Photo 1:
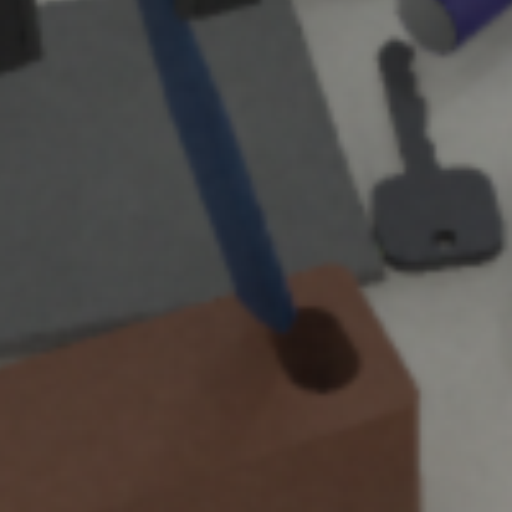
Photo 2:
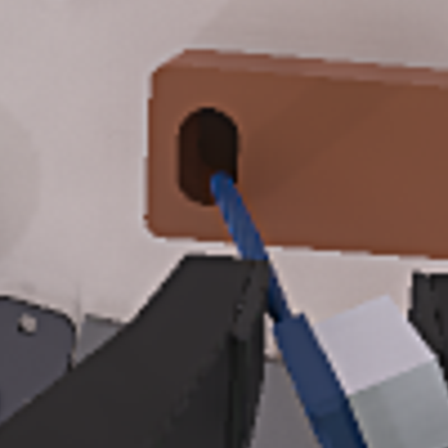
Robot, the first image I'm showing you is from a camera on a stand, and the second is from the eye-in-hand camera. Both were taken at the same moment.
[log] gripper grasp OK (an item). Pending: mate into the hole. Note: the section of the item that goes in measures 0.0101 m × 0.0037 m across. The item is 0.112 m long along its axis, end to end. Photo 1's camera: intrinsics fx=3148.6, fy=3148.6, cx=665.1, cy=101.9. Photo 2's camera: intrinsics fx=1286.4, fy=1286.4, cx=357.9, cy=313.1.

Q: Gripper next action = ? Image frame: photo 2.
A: Swing the item's rear end 10.6 degrees left, pivoting on its leading end. Twist it 25.1 degrees clockwise, as seen from its rear end. Shift the item 3.1 mm left and 6.5 mm up in the image. Then guide it straight in.
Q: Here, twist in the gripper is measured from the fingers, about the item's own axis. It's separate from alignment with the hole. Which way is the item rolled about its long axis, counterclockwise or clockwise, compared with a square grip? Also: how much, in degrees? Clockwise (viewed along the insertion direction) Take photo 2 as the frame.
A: counterclockwise, 25.0 degrees
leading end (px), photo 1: (273, 321)
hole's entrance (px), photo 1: (314, 349)
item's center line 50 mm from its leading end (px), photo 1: (185, 75)
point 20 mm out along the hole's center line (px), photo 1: (308, 248)
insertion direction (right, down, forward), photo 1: [-0.04, 0.74, 0.68]
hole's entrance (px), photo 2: (207, 157)
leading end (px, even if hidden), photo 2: (226, 195)
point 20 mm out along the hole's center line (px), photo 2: (194, 176)
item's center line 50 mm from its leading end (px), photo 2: (262, 273)
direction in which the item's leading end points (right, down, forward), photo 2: [-0.20, -0.30, 0.93]
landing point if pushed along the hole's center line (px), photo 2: (226, 194)
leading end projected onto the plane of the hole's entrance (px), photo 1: (273, 327)
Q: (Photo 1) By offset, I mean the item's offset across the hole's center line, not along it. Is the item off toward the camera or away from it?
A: away
